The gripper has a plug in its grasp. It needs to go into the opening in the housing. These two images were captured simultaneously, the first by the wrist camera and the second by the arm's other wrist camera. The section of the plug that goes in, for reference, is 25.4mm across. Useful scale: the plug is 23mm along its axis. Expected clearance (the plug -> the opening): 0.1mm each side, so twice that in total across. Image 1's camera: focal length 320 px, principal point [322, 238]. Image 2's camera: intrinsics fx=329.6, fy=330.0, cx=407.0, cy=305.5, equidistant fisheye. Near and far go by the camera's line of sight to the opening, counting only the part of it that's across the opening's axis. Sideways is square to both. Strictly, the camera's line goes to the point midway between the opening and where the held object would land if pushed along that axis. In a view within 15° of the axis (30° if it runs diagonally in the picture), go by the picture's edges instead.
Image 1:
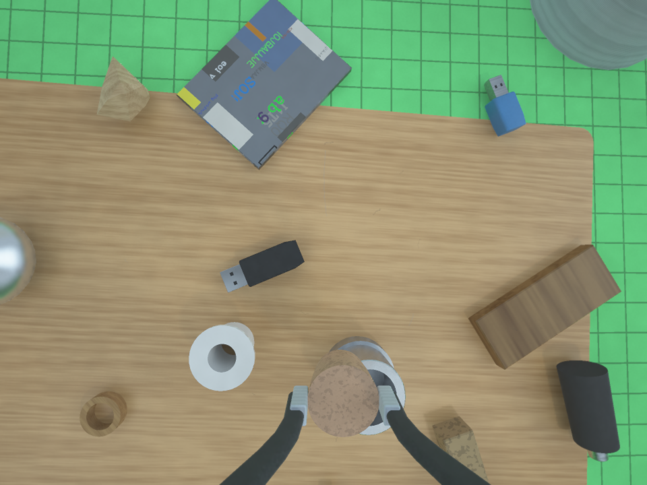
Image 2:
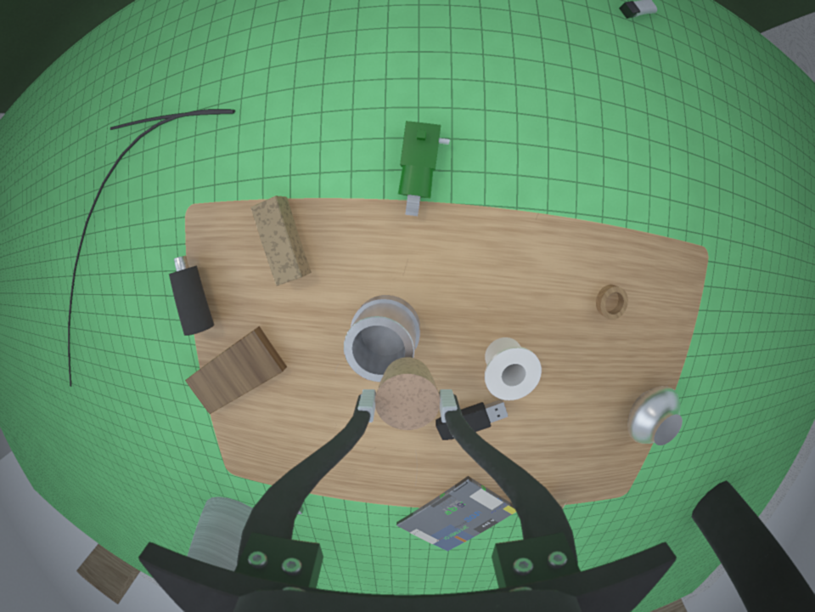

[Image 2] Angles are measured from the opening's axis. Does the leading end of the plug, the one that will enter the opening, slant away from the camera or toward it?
away
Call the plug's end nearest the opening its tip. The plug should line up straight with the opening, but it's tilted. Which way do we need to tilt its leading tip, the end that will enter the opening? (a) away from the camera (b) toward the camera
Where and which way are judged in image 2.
b
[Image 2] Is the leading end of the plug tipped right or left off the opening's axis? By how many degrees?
Left, 3°
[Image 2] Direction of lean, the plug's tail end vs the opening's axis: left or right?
Right
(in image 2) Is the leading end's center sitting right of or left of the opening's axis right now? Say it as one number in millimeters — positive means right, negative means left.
16.6
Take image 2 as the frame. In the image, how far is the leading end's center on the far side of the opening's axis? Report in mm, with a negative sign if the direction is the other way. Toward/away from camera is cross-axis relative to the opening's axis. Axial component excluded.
8.9
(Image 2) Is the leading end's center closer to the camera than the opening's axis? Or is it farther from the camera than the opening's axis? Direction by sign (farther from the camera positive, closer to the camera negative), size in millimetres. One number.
8.9
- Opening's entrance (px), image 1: [369, 397]
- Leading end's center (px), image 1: [339, 374]
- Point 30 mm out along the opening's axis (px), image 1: [386, 434]
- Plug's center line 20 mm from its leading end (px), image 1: [342, 396]
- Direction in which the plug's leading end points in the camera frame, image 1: [0.00, 0.00, 1.00]
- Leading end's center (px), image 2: [407, 378]
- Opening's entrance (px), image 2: [378, 350]
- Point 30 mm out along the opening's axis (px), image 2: [367, 380]
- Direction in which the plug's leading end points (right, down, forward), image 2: [0.00, -0.22, 0.97]
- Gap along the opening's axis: 4.2 mm
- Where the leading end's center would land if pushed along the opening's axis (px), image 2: [408, 374]
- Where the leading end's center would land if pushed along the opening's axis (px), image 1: [338, 371]
